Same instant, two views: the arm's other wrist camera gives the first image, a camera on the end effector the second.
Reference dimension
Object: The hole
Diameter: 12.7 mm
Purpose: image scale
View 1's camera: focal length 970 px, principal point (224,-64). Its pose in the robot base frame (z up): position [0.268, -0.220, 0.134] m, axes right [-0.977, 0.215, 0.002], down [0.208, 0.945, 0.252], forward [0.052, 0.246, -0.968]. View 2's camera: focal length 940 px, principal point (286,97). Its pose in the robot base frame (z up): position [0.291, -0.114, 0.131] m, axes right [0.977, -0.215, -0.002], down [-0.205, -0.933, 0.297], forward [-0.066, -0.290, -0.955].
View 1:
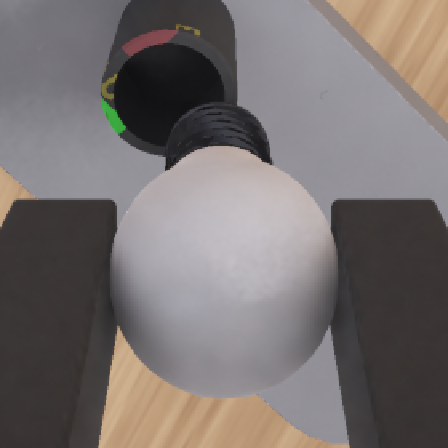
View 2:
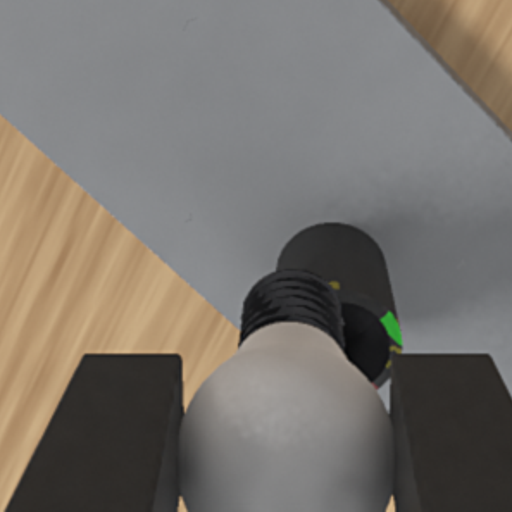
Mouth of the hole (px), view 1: (168,95)
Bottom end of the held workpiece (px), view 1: (217,147)
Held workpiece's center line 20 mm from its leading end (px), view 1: (222,241)
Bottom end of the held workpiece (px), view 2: (292,310)
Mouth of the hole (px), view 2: (338,348)
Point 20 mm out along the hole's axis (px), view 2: (348,458)
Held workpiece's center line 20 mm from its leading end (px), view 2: (287,420)
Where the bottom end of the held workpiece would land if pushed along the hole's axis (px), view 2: (292,305)
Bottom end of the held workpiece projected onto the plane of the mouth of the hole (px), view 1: (217,142)

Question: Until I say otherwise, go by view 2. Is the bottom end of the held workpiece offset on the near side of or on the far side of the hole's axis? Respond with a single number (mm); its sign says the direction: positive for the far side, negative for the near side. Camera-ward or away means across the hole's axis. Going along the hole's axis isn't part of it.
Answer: -6.1

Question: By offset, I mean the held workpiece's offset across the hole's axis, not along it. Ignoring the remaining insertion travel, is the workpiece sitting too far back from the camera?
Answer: No.

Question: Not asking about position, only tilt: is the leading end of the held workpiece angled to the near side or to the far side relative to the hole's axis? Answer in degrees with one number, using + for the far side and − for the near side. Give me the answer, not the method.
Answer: -1

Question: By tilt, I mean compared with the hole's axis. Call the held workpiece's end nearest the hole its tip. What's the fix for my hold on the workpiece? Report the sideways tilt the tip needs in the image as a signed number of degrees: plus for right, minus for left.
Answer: -2°

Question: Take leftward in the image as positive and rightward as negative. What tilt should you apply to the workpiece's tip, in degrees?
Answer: 2°

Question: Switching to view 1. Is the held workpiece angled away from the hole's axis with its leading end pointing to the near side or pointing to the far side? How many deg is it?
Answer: 1° to the far side
